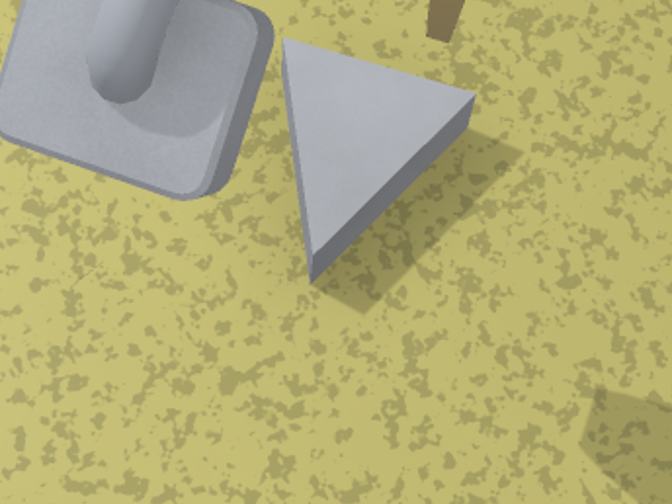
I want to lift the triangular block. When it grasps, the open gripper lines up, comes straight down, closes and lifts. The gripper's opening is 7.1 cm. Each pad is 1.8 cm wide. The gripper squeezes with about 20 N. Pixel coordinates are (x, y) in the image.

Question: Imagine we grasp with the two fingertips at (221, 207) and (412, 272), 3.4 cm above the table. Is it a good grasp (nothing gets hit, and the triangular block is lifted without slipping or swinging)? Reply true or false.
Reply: false
